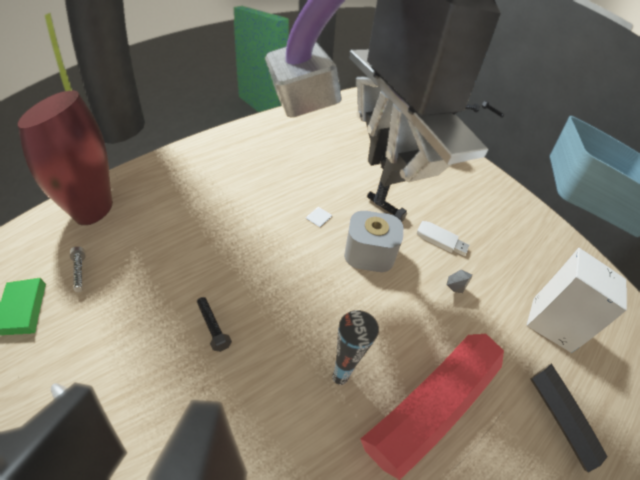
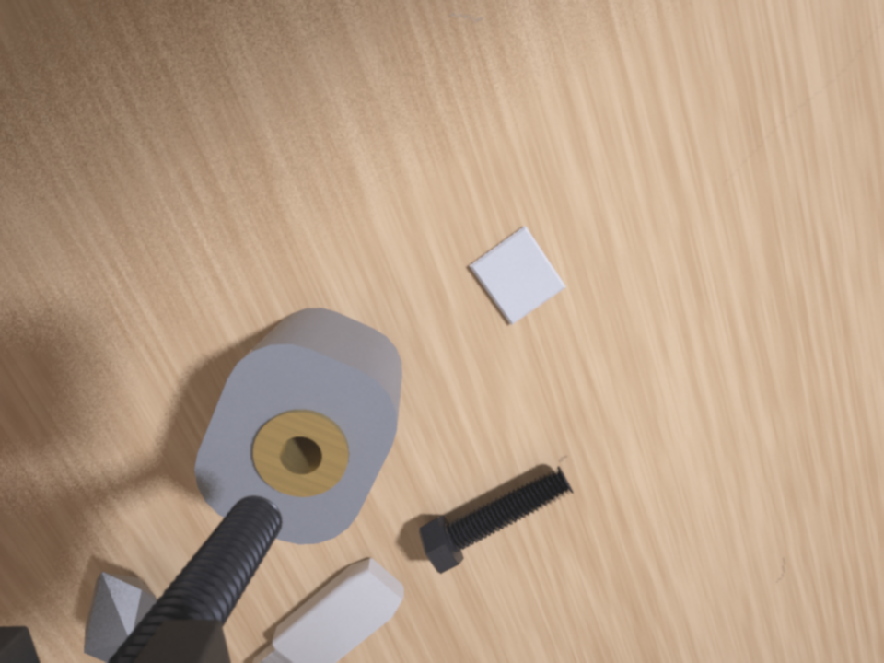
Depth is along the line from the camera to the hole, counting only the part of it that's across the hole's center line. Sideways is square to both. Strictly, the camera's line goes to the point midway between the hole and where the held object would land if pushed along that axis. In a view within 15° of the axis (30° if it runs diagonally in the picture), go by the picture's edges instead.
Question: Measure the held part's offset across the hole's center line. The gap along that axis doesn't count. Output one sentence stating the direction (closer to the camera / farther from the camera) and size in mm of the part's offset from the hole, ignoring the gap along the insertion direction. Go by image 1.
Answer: The part is 2 mm closer to the camera.
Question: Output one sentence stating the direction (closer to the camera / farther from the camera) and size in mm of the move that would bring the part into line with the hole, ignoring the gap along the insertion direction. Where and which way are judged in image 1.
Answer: Move it 2 mm farther from the camera.
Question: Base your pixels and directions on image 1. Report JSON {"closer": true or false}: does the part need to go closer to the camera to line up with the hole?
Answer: {"closer": false}
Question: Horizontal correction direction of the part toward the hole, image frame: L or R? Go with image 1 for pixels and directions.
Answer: R
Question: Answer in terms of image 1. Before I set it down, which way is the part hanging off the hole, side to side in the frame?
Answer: Left
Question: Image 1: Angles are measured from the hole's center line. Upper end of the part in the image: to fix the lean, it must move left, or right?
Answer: left
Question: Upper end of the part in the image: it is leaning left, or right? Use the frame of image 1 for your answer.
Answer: right
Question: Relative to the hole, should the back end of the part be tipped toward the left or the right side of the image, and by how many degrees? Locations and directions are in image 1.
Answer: Toward the left side, 3 degrees
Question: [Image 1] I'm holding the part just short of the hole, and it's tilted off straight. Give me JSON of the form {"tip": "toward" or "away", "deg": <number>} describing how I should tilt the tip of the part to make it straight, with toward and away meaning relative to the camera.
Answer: {"tip": "toward", "deg": 6}
